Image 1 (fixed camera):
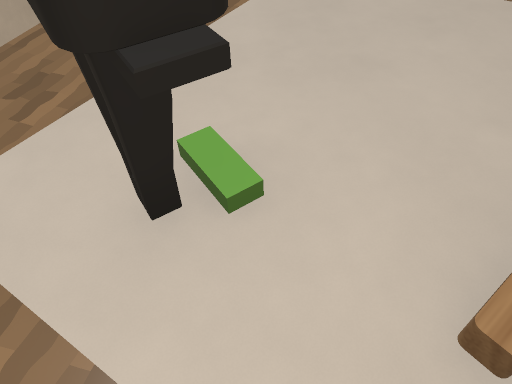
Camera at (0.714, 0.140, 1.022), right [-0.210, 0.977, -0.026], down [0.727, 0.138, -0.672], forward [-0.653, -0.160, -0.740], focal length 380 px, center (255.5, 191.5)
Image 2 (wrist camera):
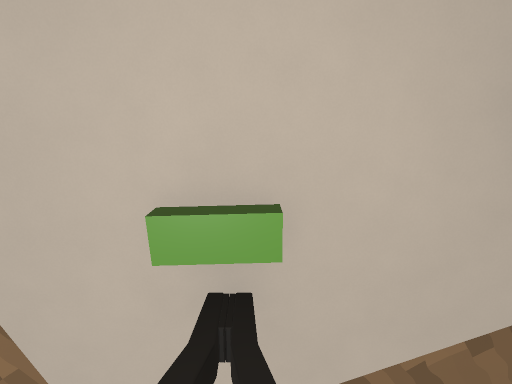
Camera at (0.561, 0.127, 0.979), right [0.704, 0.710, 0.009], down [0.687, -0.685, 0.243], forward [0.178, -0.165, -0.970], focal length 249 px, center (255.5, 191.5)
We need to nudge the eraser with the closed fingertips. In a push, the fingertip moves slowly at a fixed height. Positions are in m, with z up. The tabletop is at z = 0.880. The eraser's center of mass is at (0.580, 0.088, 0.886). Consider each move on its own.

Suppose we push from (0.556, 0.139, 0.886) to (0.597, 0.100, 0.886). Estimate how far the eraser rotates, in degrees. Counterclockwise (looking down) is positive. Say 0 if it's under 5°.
-39

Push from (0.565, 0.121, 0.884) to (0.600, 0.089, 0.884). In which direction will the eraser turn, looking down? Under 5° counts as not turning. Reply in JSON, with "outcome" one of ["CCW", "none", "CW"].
{"outcome": "CW"}

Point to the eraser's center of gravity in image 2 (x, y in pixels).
(217, 234)

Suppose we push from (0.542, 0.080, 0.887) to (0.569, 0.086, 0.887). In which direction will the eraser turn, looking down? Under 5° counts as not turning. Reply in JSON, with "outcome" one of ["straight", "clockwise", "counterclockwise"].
{"outcome": "counterclockwise"}

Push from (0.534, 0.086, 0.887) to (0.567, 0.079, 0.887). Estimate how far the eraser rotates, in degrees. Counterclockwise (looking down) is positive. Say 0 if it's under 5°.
25
